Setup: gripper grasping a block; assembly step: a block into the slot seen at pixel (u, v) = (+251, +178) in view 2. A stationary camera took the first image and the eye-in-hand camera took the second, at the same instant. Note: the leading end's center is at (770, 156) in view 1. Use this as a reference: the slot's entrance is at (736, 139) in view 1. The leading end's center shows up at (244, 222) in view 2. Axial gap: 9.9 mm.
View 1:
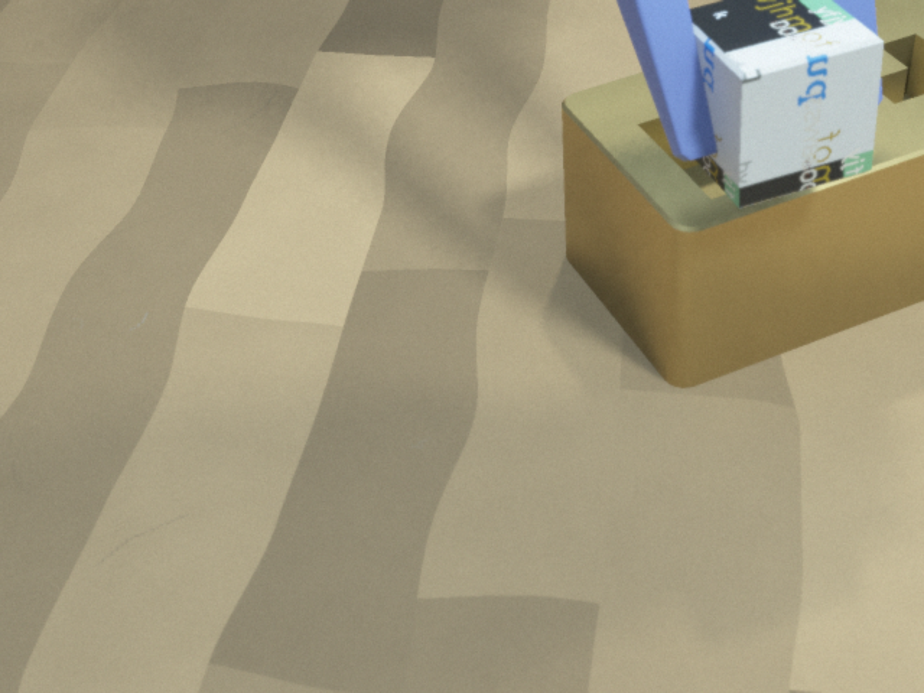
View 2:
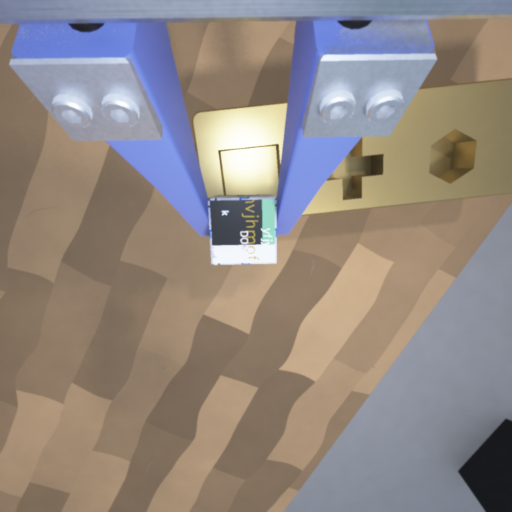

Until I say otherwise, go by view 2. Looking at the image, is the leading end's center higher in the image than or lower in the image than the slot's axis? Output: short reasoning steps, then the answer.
Leading end at (244, 222), slot at (251, 178)
Gap along the axis ≈ 9.9 mm
Pushed straight in, it lands at (244, 219)
Its miss has a component of 40.9 px toward the bottom of the picture
Scale that way ≈ 2.02 px/mm
Offset = 40.9 / 2.02 = 20.2 mm
Answer: lower

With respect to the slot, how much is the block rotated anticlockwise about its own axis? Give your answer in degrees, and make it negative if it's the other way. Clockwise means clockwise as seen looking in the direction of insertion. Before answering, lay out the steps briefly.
Across its leading end, its midline runs from (218, 223) to (270, 222)
Matched to the slot, that would run from (218, 225) to (270, 220)
So it's rolled about 5° clockwise
Answer: -5

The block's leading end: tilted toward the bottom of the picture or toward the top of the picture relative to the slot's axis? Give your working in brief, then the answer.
Leading end at (244, 222)
20 mm back along its center line: (243, 229)
If it were straight, that would be at (244, 231)
The difference has a component of 2.5 px toward the top of the picture
At about 2.36 px/mm, that's 2.5 / 2.36 = 1.1 mm
Its back end leans asin(1.1 / 20) = 3° that way, so its leading end points toward the bottom of the picture
Answer: down
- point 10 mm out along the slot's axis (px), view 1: (739, 97)
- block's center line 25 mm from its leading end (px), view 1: (775, 35)
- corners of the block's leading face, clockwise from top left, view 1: (680, 142), (797, 109), (864, 172), (740, 208)
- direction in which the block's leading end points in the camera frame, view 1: [0.10, 0.76, 0.64]
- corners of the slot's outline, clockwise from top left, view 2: (217, 150), (278, 143), (283, 204), (225, 211)
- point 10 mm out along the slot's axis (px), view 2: (251, 179)
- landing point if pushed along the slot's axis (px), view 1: (766, 199)
